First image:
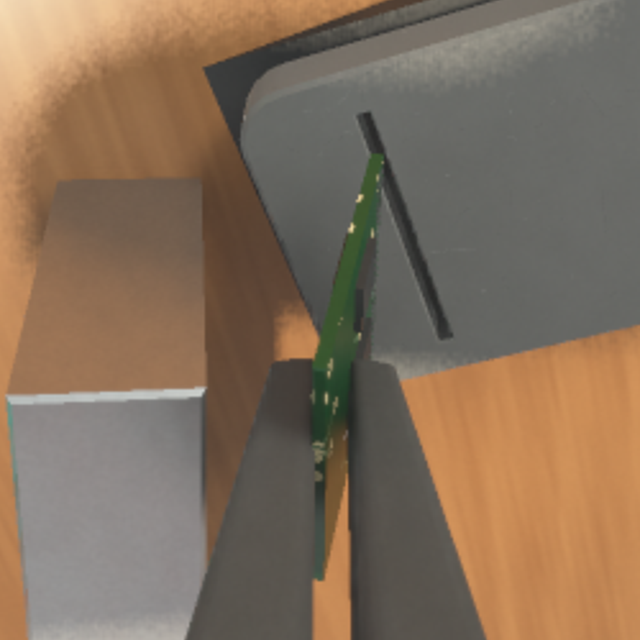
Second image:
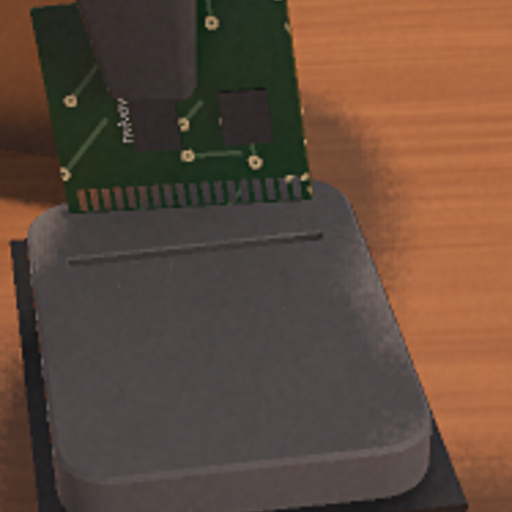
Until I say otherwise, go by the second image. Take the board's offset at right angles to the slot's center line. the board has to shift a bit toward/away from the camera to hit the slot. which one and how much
toward, 5.0 mm

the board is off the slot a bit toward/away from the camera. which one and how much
away, 5.0 mm

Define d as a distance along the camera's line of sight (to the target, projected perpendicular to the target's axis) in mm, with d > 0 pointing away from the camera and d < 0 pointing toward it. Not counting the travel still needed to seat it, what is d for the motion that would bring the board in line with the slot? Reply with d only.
-5.0

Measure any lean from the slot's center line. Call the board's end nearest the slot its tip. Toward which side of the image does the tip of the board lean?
Right

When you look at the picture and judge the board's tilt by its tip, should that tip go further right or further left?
The tip should go further left.

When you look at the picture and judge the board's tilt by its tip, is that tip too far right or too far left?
The tip is too far right.

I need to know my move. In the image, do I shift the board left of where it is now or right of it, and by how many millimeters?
Right of it, 0.7 mm

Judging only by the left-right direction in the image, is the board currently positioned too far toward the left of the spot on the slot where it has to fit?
Yes

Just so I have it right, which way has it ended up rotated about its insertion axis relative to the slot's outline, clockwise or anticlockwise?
Clockwise

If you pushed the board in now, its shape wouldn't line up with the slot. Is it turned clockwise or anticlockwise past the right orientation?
It's turned clockwise past it.

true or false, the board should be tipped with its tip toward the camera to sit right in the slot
false
